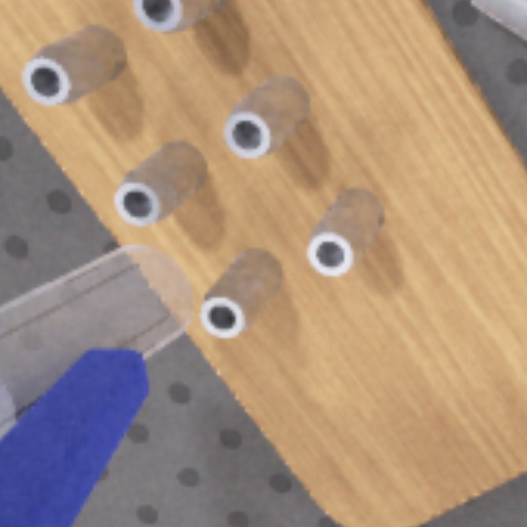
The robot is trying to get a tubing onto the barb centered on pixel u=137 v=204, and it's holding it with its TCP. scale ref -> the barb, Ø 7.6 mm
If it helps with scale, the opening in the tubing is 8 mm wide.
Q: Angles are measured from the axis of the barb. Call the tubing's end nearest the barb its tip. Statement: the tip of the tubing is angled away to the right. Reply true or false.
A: true

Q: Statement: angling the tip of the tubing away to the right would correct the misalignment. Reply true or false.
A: false

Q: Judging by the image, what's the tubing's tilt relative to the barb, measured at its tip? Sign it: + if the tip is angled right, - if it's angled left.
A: 4°

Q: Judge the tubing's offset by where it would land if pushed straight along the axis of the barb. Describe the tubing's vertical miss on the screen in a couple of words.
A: Too far down

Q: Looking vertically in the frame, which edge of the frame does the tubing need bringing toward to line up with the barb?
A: The top edge

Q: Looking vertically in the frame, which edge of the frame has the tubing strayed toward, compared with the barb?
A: The bottom edge

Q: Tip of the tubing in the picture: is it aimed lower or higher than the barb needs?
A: lower

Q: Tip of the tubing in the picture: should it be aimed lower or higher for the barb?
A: higher

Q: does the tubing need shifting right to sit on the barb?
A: no
